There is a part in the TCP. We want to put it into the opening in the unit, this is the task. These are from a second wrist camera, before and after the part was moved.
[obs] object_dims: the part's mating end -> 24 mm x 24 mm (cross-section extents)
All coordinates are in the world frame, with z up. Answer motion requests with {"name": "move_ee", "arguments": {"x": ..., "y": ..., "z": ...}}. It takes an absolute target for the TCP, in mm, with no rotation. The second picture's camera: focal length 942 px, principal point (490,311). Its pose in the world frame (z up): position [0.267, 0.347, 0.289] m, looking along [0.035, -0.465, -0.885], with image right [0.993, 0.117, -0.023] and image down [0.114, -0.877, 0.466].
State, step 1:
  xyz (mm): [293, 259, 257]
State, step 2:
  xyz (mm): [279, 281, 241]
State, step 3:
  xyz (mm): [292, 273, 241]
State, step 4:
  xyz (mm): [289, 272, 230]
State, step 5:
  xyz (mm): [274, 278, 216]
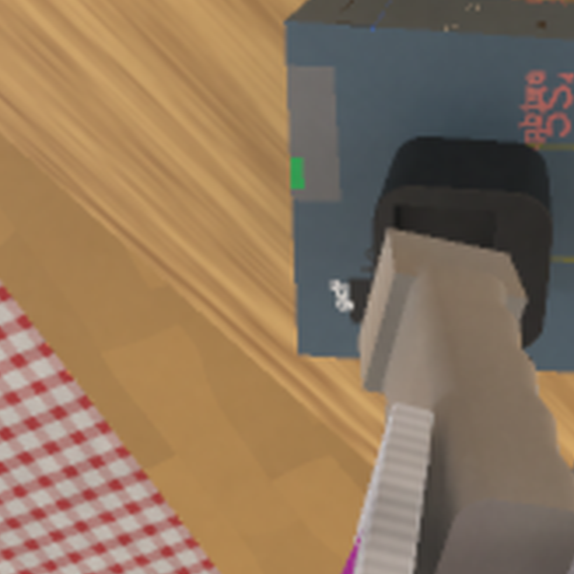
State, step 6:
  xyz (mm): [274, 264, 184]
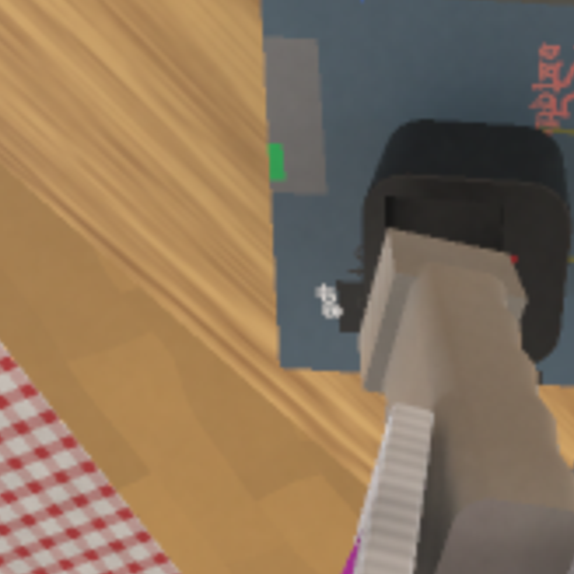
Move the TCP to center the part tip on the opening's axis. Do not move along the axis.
{"name": "move_ee", "arguments": {"x": 275, "y": 260, "z": 184}}
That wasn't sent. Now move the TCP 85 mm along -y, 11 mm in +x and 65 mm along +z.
{"name": "move_ee", "arguments": {"x": 285, "y": 179, "z": 249}}
